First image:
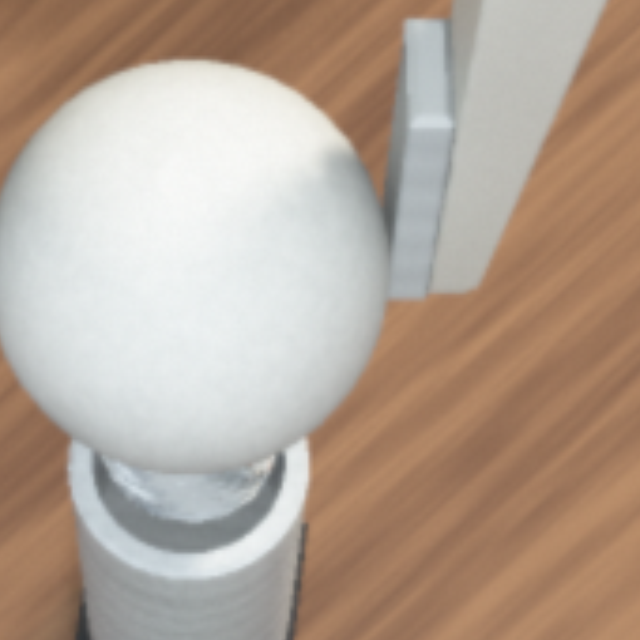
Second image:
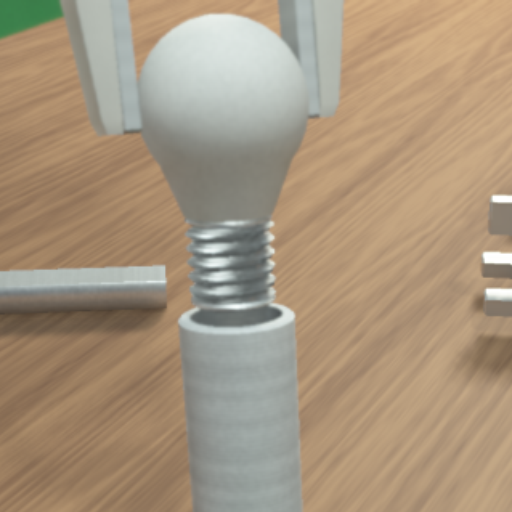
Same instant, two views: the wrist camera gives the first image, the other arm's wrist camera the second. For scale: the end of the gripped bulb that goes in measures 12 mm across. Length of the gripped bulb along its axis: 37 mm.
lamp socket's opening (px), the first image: [188, 461]
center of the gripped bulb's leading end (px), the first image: [188, 438]
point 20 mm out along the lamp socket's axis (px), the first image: [189, 335]
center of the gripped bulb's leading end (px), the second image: [233, 301]
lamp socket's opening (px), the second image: [236, 315]
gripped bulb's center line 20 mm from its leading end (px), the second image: [225, 151]
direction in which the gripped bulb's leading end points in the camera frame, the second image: [0.03, 0.92, 0.40]
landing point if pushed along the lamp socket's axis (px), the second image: [233, 313]
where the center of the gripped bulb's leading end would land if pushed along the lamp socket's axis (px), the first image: [188, 448]

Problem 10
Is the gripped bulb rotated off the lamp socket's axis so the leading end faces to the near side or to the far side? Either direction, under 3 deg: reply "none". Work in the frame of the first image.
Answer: none
